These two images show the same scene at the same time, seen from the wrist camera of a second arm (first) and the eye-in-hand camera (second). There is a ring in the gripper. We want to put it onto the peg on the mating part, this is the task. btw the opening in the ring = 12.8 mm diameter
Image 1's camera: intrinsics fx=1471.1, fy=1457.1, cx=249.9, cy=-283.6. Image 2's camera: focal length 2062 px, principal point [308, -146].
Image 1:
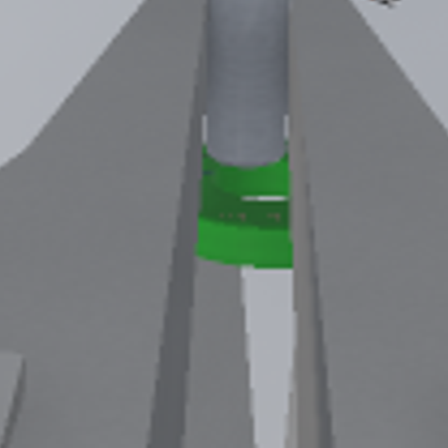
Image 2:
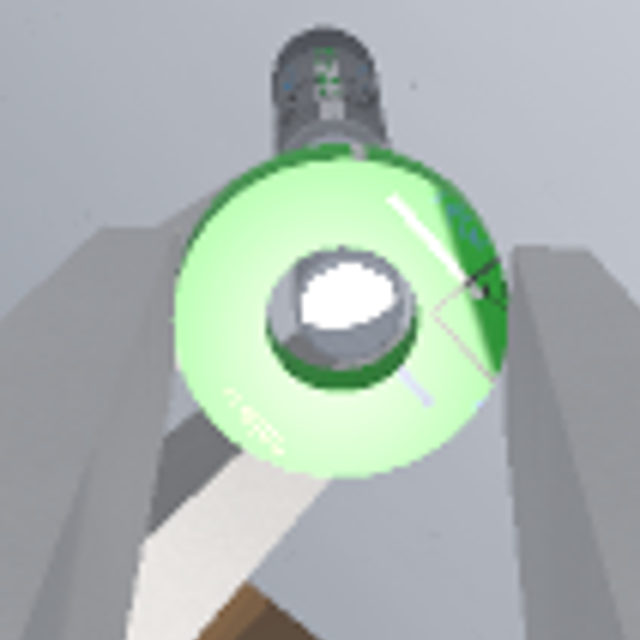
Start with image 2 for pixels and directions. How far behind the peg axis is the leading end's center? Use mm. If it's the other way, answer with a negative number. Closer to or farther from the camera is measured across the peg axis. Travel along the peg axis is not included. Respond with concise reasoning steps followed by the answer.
Image 2: leading end at [339, 298], peg at [349, 311]
Image 1: leading end at [266, 178], peg at [246, 154]
Let g be the gap along the axis, d the offset away from image 2's camera, and s the offset to the right in image 2
s ≈ -0.7 mm
In image 2 it looks -1.1 mm out along the axis: 0.35 g + 0.93 d + 0.01 s = -1.1
In image 1 it looks 2.7 mm out along the axis: 0.93 g + 0.2 d - 0.3 s = 2.7
Solving: g = 3.2 mm, d = -2.4 mm
Answer: -2.4
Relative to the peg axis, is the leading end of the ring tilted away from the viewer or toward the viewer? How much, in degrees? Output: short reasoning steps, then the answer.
Leading end at [339, 298]
10 mm back along its center line: [344, 345]
If it were straight, that would be at [344, 343]
The difference has a component of 2.5 px away from the viewer
At about 11.86 px/mm, that's 2.5 / 11.86 = 0.2 mm
Its tail end leans asin(0.2 / 10) = 1° that way, so its leading end points toward the viewer
Answer: toward, 1°
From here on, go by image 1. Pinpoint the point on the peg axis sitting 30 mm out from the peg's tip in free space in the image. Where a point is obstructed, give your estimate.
[241, 397]
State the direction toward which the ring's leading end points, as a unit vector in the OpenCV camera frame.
[0.04, -1.00, -0.07]
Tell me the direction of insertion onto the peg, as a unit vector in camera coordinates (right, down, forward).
[0.02, -1.00, -0.08]
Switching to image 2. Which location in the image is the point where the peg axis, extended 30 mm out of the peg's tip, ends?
[365, 461]
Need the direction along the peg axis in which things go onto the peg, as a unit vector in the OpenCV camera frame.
[-0.02, -0.14, 0.99]
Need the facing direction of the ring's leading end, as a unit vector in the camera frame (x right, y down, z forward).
[-0.03, -0.16, 0.99]
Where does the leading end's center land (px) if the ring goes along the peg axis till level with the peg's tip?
[338, 285]
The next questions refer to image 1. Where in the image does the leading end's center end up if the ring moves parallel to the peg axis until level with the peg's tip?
[266, 152]
